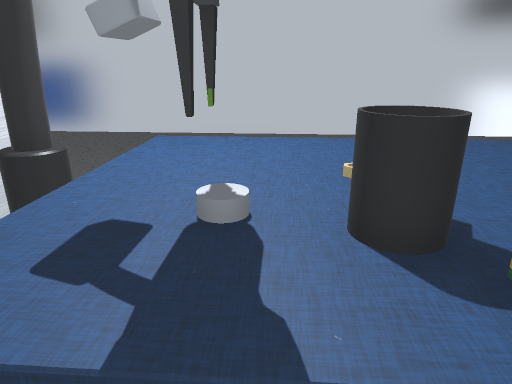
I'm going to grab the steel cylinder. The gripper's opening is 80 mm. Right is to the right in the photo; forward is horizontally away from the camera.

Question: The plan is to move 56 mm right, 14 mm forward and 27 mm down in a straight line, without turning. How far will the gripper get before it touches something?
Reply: All the way
